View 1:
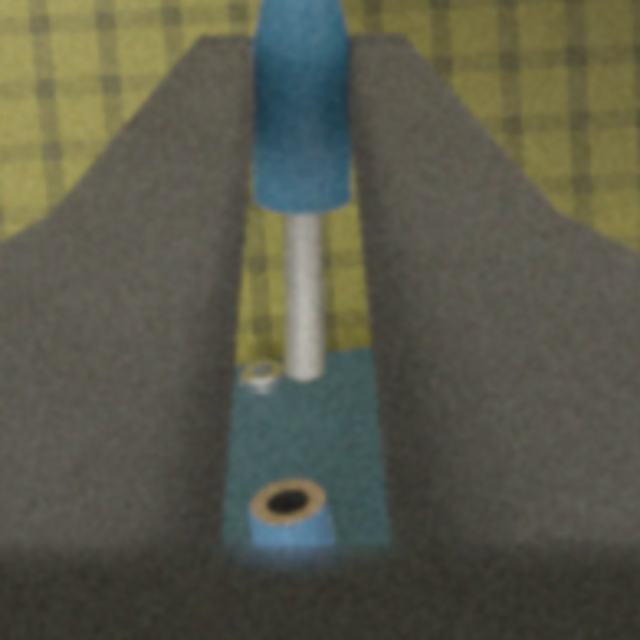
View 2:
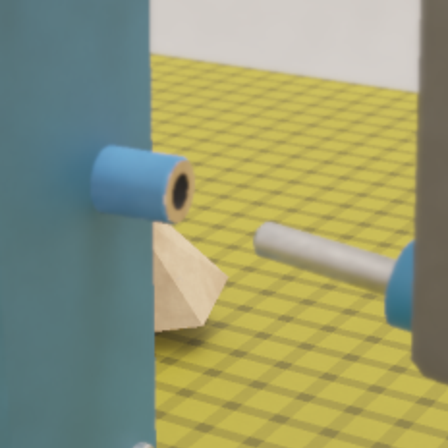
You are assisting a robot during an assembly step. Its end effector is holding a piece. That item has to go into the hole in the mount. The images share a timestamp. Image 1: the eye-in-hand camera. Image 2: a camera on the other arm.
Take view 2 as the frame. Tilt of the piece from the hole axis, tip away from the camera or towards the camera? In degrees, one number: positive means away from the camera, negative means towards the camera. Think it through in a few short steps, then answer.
If it were straight, the piece would be seen about 68° from end-on
It's seen about 62° from end-on
Its tail end leans 68 - 62 = 6° towards the camera, so its tip points away from the camera
So: 6
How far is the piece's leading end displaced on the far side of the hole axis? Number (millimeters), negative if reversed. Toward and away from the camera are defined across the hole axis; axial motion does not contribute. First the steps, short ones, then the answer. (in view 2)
View 2: tip at (259, 237), hole at (180, 191)
View 1: tip at (304, 375), hole at (287, 502)
Let g be the gap along the axis, d the offset away from view 2's camera, and s the offset downward in view 2
s ≈ 3.6 mm
In view 2 it looks 9.5 mm out along the axis: 0.9 g + 0.44 d - 0.01 s = 9.5
In view 1 it looks 3.6 mm across the axis (right is positive): -0.88 d + 0.48 s = 3.6
Solving: g = 11.6 mm, d = -2.1 mm
So: -2.1
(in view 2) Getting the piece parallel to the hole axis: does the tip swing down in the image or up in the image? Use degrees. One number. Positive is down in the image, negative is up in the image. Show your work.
Tip at (259, 237)
10 mm back along its center line: (339, 262)
If it were straight, that would be at (344, 252)
The difference has a component of 10.0 px down in the image
At about 9.39 px/mm, that's 10.0 / 9.39 = 1.1 mm
Its tail end leans asin(1.1 / 10) = 6° that way, so its tip points up in the image
So: 6
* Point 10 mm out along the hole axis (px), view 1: (272, 408)
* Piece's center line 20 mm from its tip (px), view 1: (302, 177)
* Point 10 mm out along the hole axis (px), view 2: (259, 204)
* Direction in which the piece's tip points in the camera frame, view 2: [-0.82, -0.30, 0.49]
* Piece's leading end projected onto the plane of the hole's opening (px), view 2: (166, 221)
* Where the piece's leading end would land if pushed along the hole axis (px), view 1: (321, 482)
